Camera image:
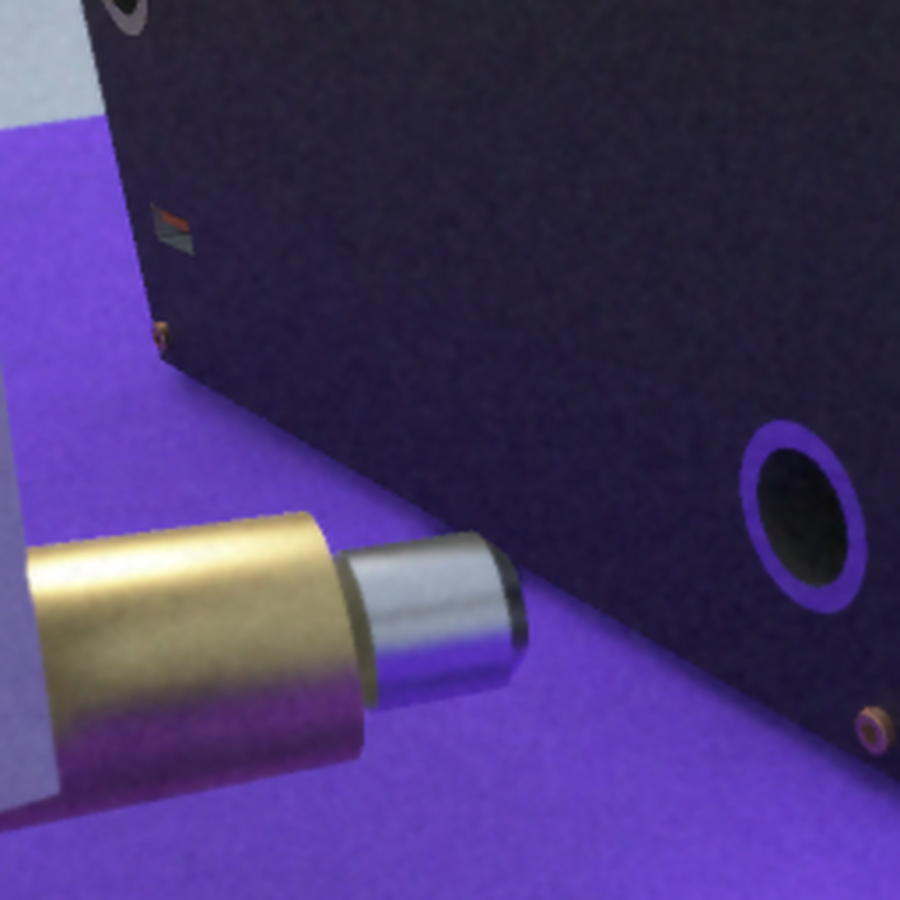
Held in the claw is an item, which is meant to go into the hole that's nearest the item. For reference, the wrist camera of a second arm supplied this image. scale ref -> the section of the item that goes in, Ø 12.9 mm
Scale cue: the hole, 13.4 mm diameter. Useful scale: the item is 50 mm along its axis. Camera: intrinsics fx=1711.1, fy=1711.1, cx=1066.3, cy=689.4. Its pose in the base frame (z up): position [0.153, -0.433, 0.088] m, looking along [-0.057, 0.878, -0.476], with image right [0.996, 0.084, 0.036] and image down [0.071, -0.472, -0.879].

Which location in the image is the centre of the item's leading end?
(510,606)

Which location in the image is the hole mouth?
(801,518)

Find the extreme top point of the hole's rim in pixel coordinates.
(777,448)

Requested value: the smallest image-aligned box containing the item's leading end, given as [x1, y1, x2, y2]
[493, 551, 528, 660]

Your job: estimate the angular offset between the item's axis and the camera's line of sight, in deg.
76°

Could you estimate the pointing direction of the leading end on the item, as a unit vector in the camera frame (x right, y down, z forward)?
[0.83, -0.19, 0.52]

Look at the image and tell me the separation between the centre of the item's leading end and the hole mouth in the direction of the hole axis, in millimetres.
29.4 mm

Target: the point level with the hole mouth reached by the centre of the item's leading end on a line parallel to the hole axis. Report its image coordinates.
(795,513)

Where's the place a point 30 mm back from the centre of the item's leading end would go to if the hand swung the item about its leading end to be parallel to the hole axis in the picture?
(126,731)

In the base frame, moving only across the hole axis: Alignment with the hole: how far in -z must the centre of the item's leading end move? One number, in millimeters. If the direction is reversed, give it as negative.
0.2

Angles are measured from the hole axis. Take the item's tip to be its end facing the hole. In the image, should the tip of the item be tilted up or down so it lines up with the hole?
up

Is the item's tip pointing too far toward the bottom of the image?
Yes

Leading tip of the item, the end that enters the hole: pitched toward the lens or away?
Toward the lens

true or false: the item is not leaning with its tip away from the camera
true

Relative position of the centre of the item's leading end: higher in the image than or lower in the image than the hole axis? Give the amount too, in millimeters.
higher, 0.6 mm

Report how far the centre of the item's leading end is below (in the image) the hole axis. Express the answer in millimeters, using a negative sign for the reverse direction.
-0.6

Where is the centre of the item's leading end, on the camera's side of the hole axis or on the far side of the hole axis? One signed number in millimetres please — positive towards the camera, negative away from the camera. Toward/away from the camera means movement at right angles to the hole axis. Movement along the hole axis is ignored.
-0.7

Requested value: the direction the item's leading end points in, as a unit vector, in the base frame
[0.78, 0.62, -0.05]

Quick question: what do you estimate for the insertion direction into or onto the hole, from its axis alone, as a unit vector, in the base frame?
[0.62, 0.78, 0.00]

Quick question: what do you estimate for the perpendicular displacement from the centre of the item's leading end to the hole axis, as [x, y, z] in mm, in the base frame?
[0.7, -0.6, -0.2]

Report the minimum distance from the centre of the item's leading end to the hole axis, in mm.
0.9 mm
